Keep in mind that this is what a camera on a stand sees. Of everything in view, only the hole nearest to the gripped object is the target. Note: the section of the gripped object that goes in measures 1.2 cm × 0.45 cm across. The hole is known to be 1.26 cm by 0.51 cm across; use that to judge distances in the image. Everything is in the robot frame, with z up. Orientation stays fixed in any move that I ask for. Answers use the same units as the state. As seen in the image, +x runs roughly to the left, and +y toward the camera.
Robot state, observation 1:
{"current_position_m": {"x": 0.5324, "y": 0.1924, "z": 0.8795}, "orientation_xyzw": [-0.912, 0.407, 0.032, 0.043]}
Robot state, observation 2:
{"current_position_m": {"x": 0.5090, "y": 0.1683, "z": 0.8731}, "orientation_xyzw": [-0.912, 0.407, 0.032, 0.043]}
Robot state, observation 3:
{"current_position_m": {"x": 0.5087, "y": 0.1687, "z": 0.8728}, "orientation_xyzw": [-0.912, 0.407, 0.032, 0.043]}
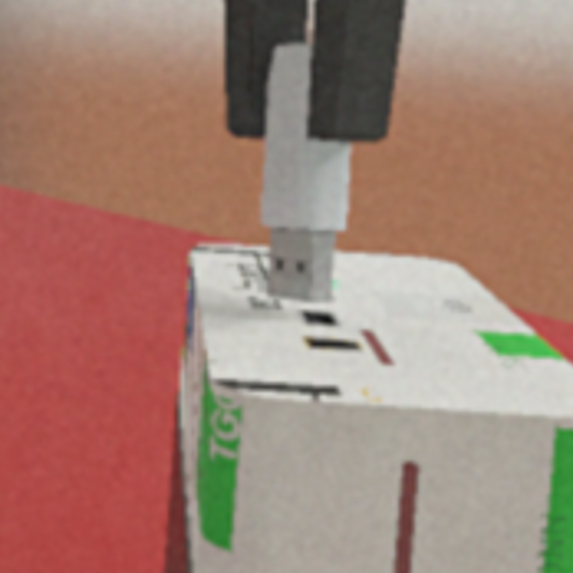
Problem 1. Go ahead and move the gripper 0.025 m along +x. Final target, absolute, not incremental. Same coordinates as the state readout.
{"x": 0.5337, "y": 0.1687, "z": 0.8728}
